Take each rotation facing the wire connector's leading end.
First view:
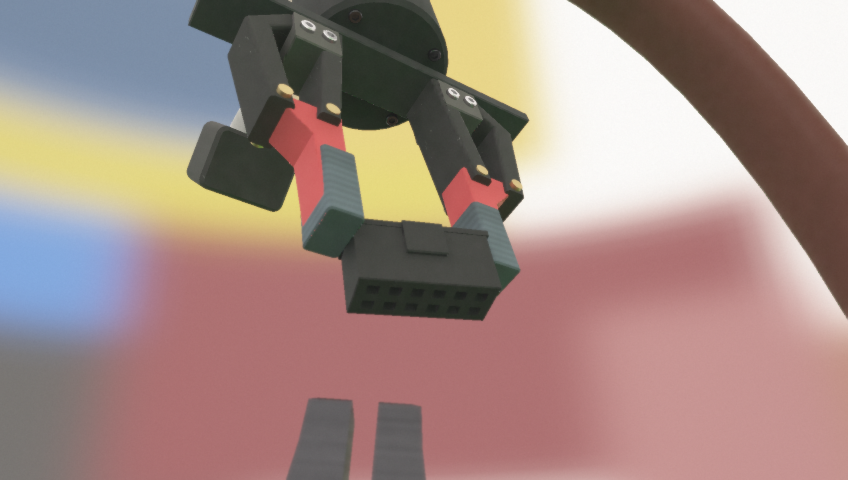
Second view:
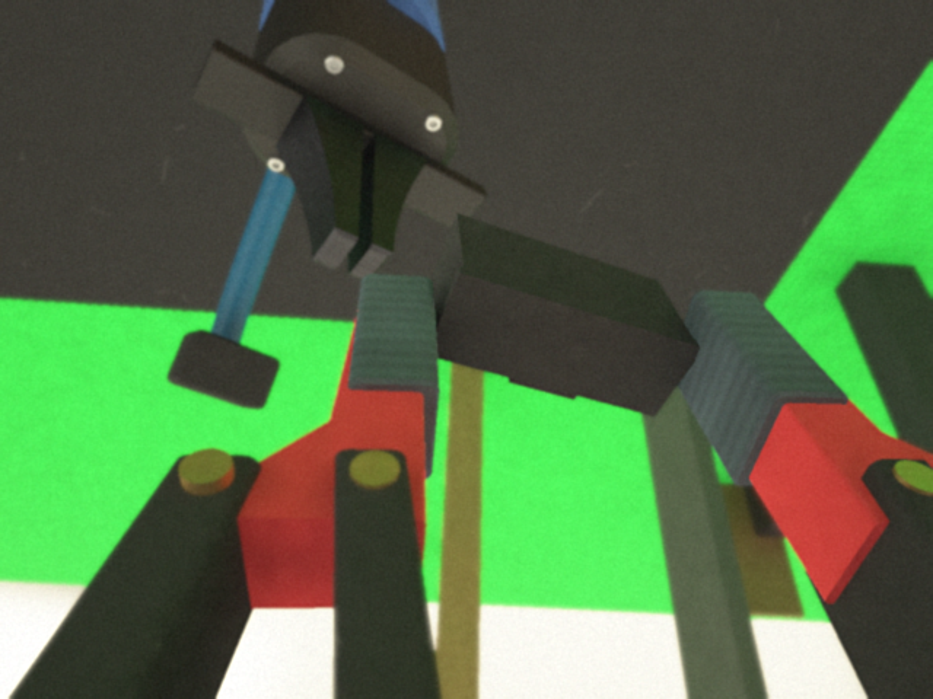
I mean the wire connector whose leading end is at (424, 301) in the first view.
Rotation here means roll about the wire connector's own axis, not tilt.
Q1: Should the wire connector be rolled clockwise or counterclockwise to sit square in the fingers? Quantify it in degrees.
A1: clockwise, 16 degrees
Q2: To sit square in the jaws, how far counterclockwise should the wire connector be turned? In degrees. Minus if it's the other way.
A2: -16
